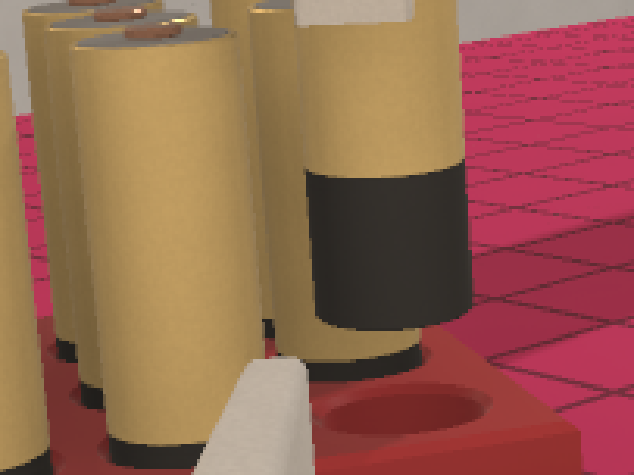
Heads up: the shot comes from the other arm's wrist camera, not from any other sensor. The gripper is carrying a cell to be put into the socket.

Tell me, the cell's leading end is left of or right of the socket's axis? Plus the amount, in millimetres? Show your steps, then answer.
Lower end at (394, 310), socket at (402, 408)
Gap along the axis ≈ 13.0 mm
Pushed straight in, it lands at (401, 405)
Its miss has a component of 0.3 px left
Scale that way ≈ 7.5 px/mm
Offset = 0.3 / 7.5 = 0.0 mm
Answer: 0.0 mm

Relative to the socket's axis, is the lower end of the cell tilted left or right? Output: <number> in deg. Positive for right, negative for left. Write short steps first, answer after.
Lower end at (394, 310)
30 mm back along its center line: (380, 87)
If it were straight, that would be at (378, 85)
The difference has a component of 1.7 px right
At about 7.74 px/mm, that's 1.7 / 7.74 = 0.2 mm
Its back end leans asin(0.2 / 30) = 0° that way
Answer: 0

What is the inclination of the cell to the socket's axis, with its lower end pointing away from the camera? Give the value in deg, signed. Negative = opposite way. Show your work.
If it were straight, the cell would be seen about 77° from end-on
It's seen about 74° from end-on
Its back end leans 77 - 74 = 3° closer to the camera, so its lower end points farther from the camera
Answer: 3

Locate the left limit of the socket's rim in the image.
(319, 414)

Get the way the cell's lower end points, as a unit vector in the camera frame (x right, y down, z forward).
[0.06, 0.97, 0.24]

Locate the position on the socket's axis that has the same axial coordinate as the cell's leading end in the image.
(395, 313)

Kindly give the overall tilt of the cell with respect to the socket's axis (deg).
2 degrees
